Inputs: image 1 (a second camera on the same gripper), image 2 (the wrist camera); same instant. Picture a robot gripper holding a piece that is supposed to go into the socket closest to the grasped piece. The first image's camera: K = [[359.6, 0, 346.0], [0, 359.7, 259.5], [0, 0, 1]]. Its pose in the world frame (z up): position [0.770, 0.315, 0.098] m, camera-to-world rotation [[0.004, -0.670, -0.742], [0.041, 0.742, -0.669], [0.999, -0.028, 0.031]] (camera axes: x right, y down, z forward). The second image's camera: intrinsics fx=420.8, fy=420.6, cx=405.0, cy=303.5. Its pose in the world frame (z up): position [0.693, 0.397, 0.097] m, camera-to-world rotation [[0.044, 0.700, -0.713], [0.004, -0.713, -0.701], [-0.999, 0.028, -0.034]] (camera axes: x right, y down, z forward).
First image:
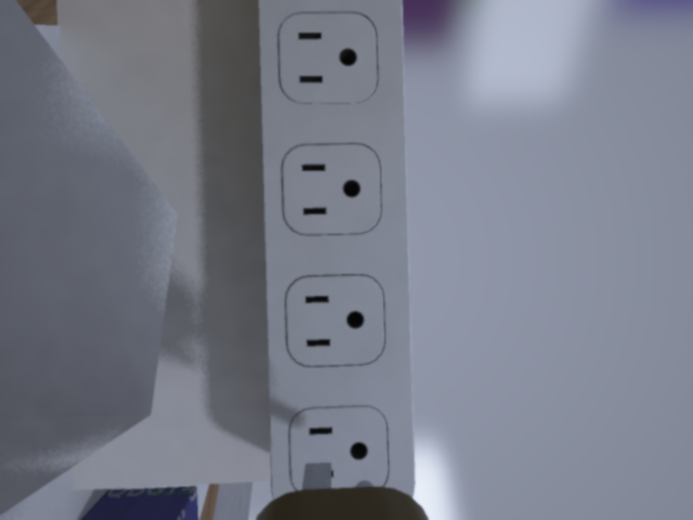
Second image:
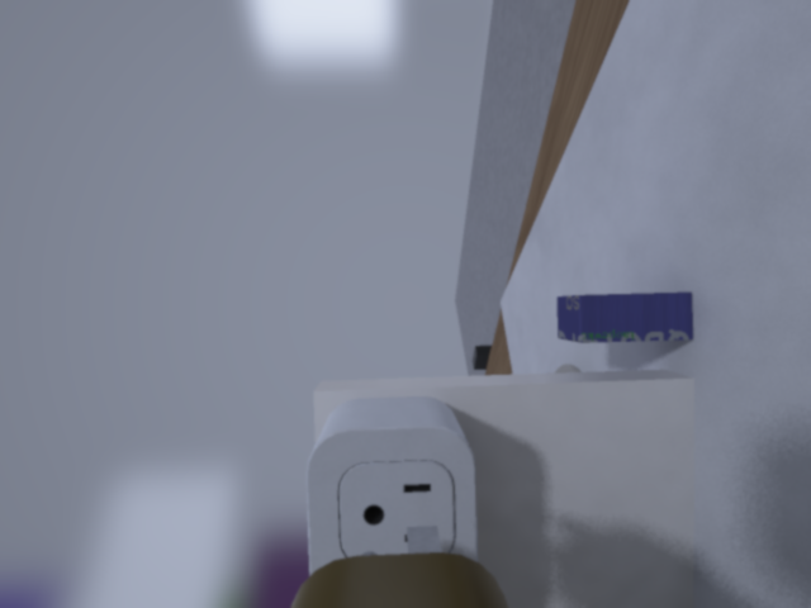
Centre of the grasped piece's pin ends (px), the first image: (340, 489)
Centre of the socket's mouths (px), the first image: (338, 451)
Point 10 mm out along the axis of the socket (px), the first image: (339, 472)
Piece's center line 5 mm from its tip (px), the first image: (340, 504)
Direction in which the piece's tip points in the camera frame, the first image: [-0.03, -0.02, 1.00]
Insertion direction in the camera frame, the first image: [-0.03, 0.00, 1.00]
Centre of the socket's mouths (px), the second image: (397, 513)
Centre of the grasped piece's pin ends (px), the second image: (397, 560)
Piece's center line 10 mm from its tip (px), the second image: (398, 594)
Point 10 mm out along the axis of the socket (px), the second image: (398, 537)
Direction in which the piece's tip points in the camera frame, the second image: [-0.03, -0.02, 1.00]
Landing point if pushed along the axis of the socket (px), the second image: (396, 514)
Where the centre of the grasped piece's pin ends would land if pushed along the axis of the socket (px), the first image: (339, 451)
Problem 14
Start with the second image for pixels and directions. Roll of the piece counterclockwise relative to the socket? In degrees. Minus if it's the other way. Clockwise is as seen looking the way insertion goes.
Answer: 0
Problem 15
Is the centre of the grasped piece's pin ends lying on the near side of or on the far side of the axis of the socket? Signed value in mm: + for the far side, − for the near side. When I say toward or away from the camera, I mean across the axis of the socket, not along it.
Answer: 0
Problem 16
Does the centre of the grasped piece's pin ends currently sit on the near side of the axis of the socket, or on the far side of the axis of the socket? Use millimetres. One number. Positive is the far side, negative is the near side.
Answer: 0
